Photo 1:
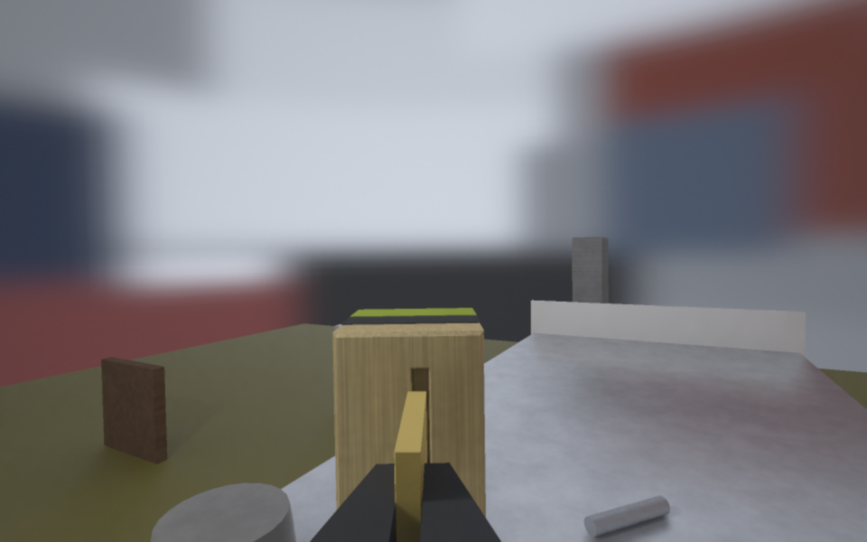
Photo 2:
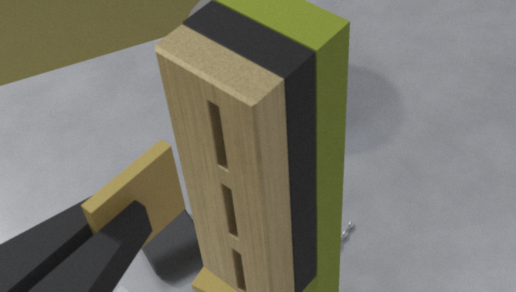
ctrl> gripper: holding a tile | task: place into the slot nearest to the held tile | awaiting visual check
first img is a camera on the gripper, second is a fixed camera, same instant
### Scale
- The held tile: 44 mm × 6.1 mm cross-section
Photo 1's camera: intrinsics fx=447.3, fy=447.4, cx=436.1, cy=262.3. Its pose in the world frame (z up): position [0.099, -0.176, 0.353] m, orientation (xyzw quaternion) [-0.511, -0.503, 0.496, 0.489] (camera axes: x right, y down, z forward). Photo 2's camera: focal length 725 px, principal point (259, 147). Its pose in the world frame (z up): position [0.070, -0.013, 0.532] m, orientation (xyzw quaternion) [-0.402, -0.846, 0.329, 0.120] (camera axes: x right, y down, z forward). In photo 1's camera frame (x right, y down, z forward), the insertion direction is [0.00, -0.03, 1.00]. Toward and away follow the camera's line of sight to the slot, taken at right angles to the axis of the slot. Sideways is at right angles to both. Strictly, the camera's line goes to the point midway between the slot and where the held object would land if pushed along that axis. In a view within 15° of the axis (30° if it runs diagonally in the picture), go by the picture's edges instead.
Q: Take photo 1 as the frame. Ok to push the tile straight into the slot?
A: Yes. It's lined up and straight, so guide it straight in.
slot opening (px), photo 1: (420, 425)
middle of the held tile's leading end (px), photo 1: (417, 457)
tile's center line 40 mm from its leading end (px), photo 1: (410, 533)
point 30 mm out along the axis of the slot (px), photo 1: (417, 460)
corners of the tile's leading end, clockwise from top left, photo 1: (407, 391), (426, 391), (428, 522), (409, 522)
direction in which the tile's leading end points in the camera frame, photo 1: [0.01, -0.03, 1.00]
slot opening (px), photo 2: (217, 137)
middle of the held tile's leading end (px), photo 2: (174, 175)
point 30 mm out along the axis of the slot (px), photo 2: (171, 177)
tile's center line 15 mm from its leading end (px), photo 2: (149, 196)
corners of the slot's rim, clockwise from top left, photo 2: (206, 99), (218, 106), (227, 171), (217, 164)
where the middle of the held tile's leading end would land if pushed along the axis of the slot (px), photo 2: (217, 136)
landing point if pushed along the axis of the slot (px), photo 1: (420, 424)
